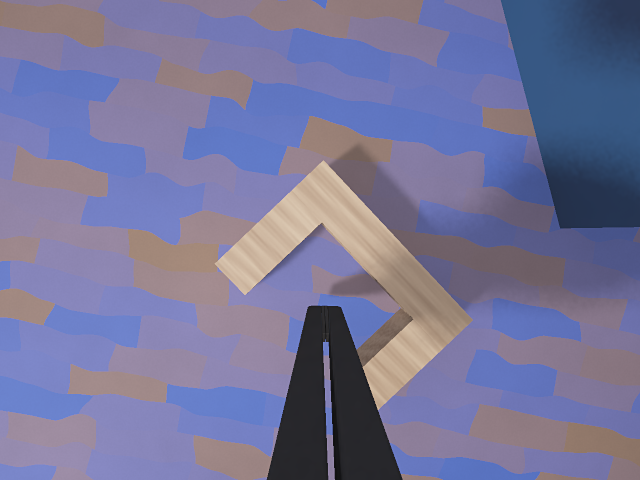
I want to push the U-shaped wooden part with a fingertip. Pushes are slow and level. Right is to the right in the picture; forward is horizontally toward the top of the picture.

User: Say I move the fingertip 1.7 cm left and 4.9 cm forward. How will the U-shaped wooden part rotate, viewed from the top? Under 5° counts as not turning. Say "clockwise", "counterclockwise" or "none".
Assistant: clockwise
